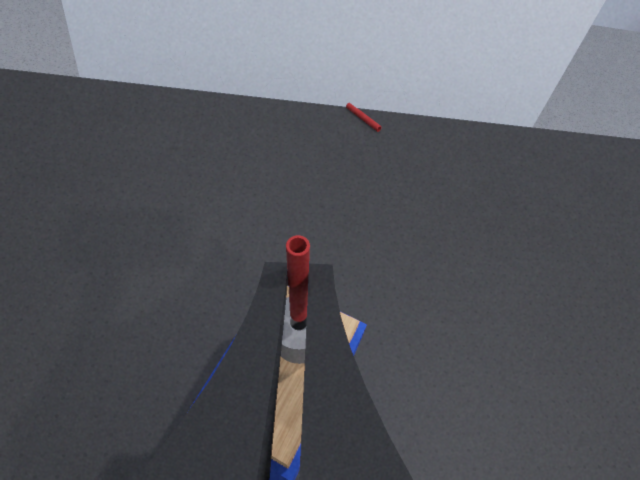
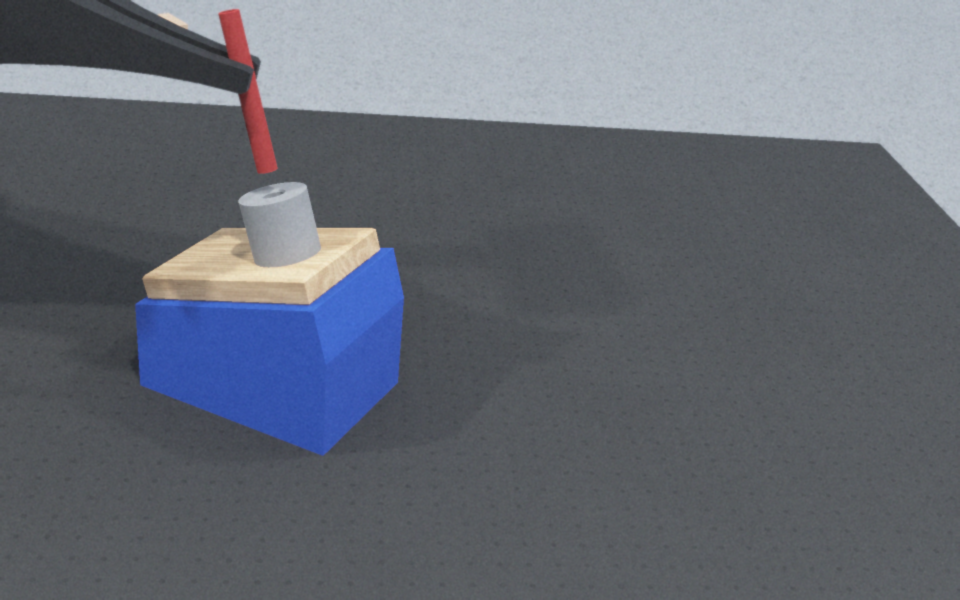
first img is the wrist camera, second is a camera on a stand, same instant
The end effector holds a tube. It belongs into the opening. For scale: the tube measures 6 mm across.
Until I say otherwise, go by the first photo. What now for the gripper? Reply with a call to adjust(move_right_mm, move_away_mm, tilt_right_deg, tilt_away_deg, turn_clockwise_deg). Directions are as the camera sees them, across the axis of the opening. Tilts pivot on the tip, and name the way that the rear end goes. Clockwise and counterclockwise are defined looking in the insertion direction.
adjust(0.0, -0.2, 0, 0, 0)
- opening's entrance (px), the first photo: [298, 321]
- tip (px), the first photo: [298, 313]
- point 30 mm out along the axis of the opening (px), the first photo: [298, 286]
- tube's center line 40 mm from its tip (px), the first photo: [298, 258]
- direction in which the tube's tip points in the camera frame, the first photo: [-0.02, 0.50, 0.87]
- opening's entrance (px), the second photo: [272, 193]
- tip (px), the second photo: [267, 170]
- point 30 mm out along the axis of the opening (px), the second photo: [248, 95]
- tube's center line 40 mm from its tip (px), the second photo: [234, 35]
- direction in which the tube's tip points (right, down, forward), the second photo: [0.16, 0.91, 0.39]
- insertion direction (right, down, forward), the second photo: [0.17, 0.91, 0.38]
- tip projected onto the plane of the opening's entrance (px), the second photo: [273, 193]
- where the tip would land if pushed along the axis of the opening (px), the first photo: [298, 320]
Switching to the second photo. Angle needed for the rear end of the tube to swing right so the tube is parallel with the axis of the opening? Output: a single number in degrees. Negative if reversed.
0
